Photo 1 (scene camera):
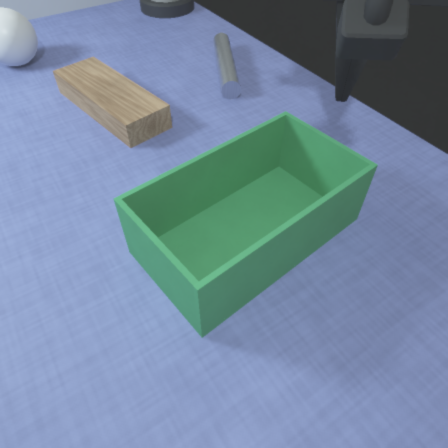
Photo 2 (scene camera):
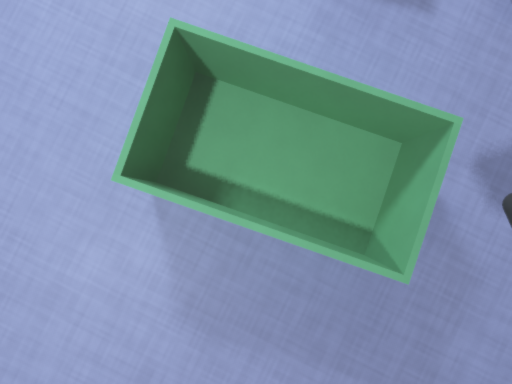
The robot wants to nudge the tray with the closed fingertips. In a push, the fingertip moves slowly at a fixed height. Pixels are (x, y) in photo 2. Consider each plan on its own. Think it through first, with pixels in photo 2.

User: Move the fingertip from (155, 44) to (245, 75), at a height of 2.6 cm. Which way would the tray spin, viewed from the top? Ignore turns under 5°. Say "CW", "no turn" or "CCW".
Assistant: Center of mass: (281, 158)
Looking along the push, its line passes 4.3 cm left of the center of mass.
Pushing on the left turns it clockwise.
Answer: CW

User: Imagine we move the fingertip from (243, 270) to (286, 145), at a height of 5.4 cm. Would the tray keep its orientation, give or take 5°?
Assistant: Center of mass: (281, 158)
Looking along the push, its line passes 0.1 cm left of the center of mass.
That leaves almost no lever to turn it.
Answer: Yes.

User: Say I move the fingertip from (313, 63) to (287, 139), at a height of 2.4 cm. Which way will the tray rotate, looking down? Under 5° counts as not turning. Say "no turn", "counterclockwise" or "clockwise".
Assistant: Center of mass: (281, 158)
Looking along the push, its line passes 0.1 cm right of the center of mass.
That leaves almost no lever to turn it.
Answer: no turn
